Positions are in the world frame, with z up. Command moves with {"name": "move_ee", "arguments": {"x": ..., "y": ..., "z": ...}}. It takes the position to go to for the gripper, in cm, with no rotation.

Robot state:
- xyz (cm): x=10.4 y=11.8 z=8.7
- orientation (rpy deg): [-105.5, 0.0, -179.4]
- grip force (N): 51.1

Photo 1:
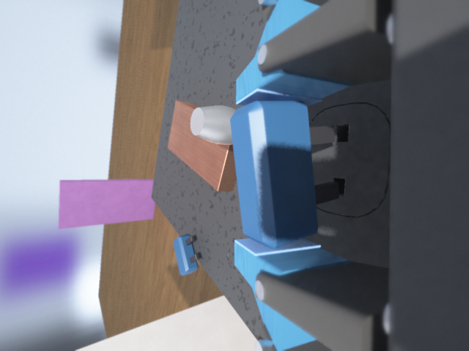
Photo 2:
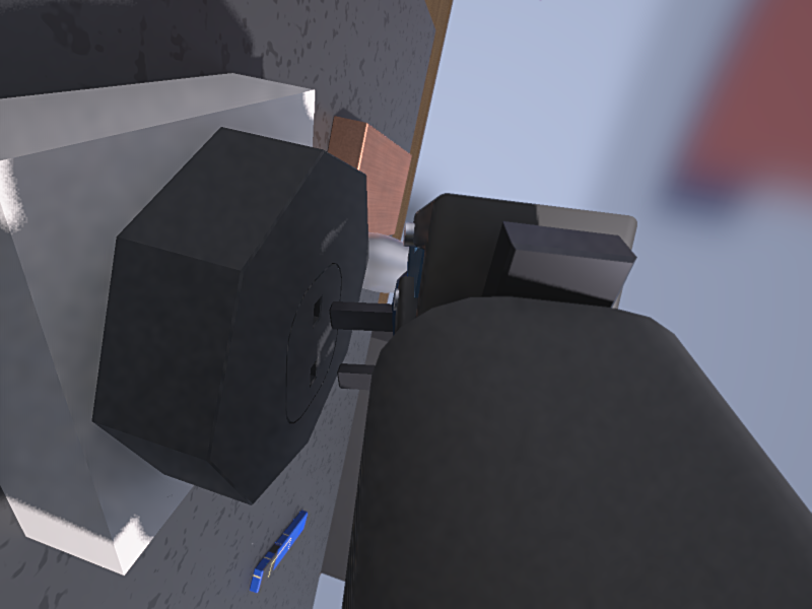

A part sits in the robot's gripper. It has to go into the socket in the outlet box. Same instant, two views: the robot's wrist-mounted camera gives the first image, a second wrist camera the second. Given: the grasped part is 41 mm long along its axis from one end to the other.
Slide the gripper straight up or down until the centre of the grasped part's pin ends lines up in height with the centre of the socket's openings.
{"name": "move_ee", "arguments": {"x": 10.4, "y": 11.8, "z": 8.1}}
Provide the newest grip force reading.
51.1 N
